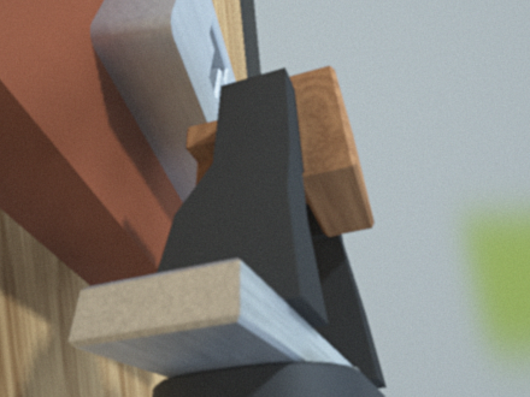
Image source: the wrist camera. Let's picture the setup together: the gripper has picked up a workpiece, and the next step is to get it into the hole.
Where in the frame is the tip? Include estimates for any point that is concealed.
(201,182)

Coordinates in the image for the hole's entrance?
(217,65)

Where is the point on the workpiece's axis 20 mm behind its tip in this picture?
(269,166)

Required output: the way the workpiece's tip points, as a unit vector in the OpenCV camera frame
[-0.95, 0.25, 0.18]

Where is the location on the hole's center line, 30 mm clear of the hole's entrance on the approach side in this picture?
(297,56)

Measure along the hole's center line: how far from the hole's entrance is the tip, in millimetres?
2.6 mm

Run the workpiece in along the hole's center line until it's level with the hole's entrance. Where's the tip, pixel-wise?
(192,183)

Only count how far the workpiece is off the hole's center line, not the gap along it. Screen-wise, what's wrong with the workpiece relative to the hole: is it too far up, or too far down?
It's too far down on the screen.

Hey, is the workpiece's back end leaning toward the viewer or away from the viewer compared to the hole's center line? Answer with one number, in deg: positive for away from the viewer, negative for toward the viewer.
-3

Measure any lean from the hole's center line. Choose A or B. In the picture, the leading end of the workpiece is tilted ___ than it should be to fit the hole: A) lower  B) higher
A

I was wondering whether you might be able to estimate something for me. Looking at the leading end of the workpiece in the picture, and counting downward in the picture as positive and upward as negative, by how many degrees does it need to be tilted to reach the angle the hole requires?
-9°

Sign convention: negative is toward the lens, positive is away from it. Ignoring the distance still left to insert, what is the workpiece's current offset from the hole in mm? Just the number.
-39.5

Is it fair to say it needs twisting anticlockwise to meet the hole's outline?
No

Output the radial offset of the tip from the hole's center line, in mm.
53.9 mm
